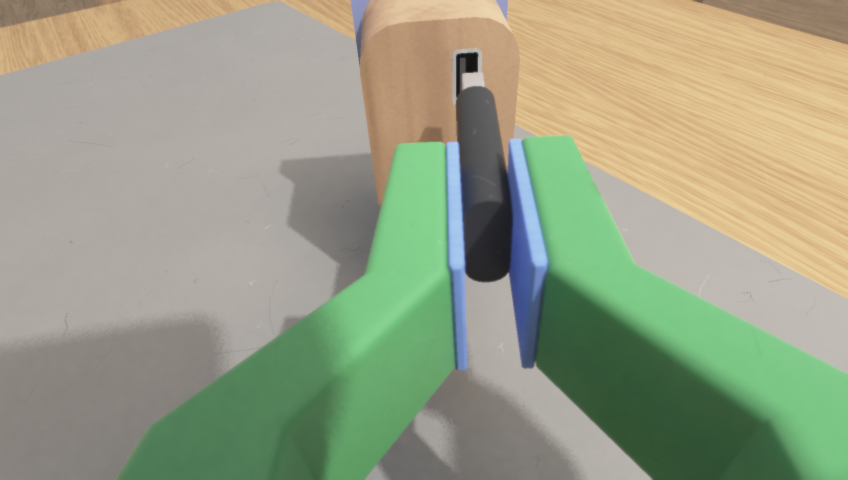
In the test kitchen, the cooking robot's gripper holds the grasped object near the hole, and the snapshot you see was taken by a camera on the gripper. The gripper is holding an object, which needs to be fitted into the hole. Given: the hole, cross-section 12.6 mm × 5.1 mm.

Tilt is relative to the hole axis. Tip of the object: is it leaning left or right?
Right.
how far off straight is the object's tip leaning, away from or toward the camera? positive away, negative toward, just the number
+2°
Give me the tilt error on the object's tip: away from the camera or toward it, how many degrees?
Away from the camera, 2°
